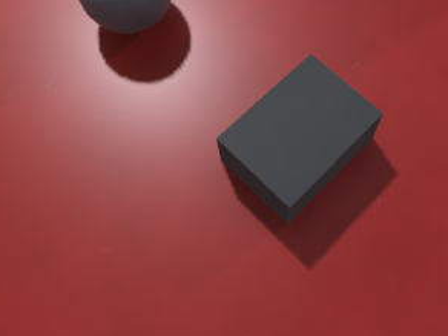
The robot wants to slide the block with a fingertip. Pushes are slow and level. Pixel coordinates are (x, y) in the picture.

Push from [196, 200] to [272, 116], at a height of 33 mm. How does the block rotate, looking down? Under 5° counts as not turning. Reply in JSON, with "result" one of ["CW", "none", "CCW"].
{"result": "CW"}
